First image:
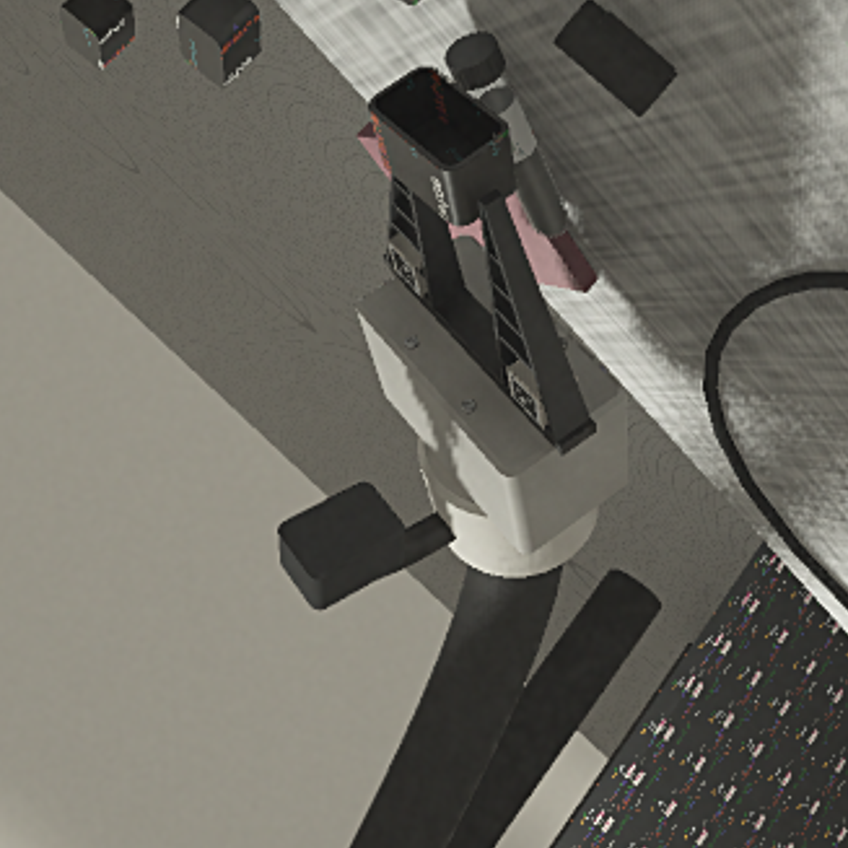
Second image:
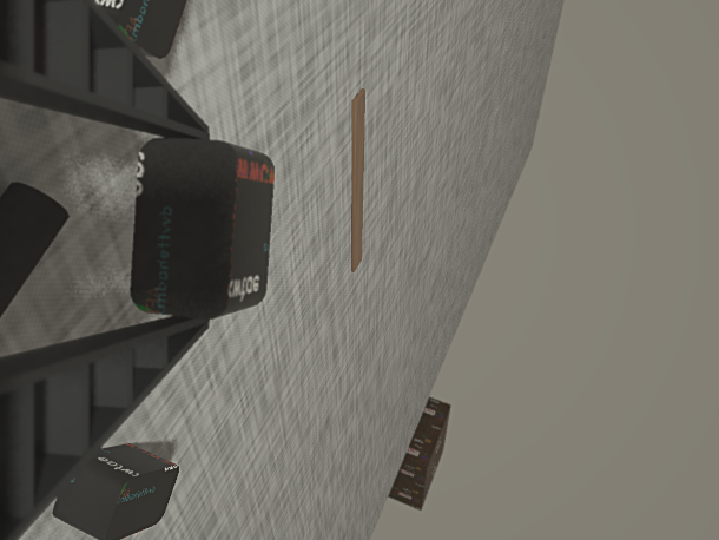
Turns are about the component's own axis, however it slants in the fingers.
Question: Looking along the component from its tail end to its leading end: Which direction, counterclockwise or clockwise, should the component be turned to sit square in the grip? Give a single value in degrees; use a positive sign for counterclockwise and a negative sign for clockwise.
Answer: 4.2

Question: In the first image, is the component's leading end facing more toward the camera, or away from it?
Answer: Toward

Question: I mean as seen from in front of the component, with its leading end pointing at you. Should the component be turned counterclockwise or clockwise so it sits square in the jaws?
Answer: Clockwise

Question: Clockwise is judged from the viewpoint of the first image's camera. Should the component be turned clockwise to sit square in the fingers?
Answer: Yes

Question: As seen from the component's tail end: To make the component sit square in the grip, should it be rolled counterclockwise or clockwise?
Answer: Counterclockwise
